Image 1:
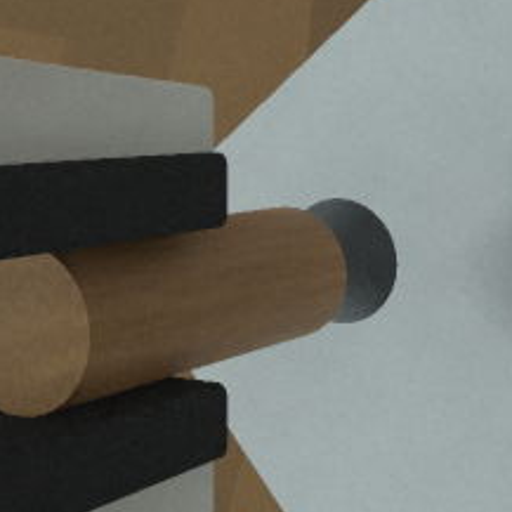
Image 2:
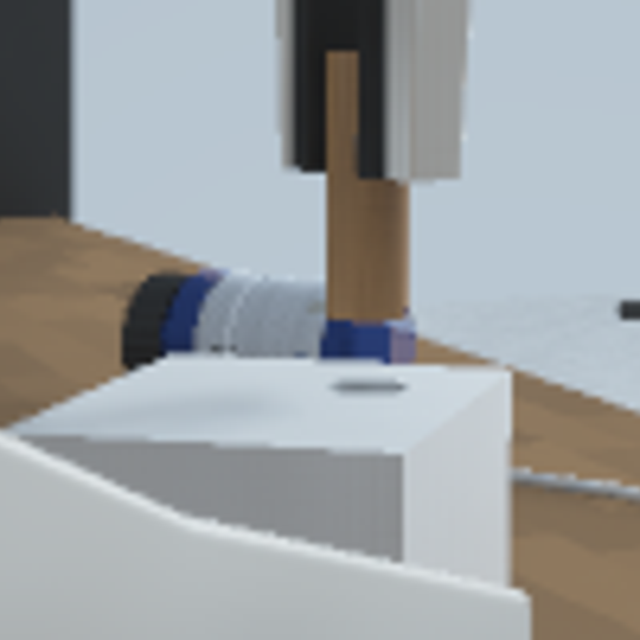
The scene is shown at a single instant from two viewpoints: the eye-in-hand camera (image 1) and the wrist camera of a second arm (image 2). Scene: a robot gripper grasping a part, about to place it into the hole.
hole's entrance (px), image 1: (339, 260)
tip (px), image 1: (287, 271)
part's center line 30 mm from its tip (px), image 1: (92, 313)
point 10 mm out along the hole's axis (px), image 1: (290, 271)
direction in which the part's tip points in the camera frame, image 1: [0.53, 0.00, 0.85]
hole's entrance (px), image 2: (366, 387)
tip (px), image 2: (367, 316)
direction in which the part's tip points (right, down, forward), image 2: [-0.02, 0.94, 0.33]
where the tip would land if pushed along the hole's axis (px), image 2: (366, 387)
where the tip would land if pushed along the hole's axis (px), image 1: (339, 260)
